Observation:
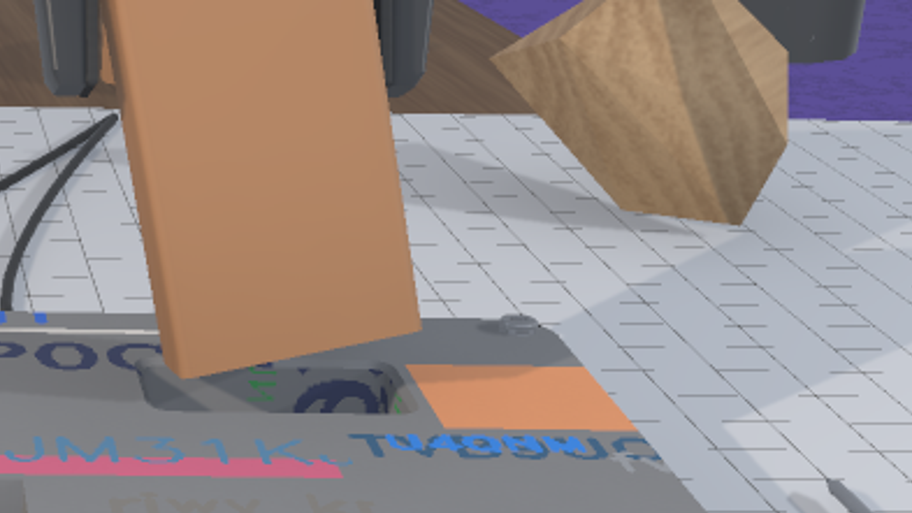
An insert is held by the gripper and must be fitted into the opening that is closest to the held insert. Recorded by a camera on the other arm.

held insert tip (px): [290, 346]
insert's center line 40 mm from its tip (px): [241, 52]
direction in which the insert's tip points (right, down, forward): [0.19, 0.95, 0.25]
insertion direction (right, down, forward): [-0.03, 0.91, 0.42]
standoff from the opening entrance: 5.2 mm
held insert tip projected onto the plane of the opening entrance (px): [286, 382]
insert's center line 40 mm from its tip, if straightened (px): [316, 52]
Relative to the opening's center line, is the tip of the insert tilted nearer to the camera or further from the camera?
nearer
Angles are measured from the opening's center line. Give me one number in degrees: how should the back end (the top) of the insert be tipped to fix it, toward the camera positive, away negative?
+9°
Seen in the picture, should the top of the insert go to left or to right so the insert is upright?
right
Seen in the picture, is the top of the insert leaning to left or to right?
left
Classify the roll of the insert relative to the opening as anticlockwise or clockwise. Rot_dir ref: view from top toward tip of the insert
anticlockwise
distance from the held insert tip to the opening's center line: 2.3 mm
